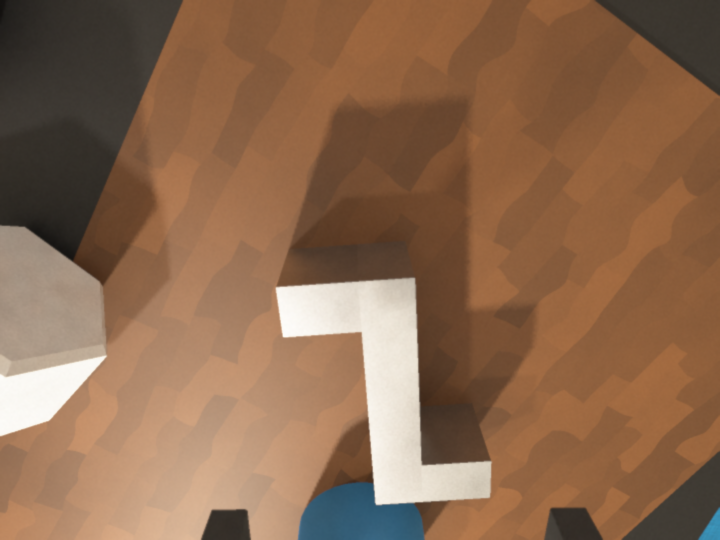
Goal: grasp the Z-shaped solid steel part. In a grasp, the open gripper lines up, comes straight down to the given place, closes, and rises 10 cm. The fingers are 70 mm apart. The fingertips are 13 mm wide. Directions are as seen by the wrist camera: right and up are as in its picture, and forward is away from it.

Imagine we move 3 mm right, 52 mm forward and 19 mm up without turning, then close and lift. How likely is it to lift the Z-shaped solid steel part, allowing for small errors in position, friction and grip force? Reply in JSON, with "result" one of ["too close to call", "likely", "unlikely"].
{"result": "unlikely"}
